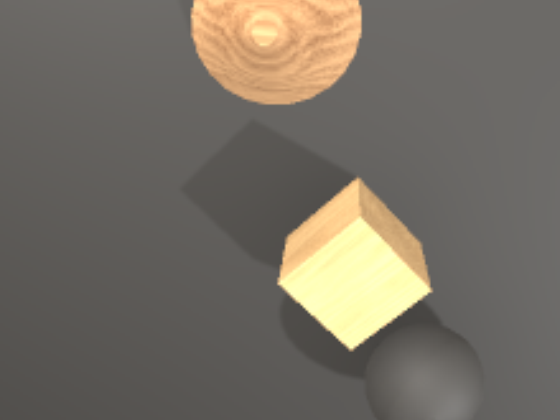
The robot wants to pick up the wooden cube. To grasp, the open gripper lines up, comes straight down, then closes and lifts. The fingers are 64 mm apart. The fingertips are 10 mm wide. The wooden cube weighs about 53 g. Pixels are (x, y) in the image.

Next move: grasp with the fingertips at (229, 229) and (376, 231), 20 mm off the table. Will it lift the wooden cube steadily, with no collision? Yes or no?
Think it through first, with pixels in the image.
Way in: a finger hits the wooden cube at (383, 266).
Answer: No
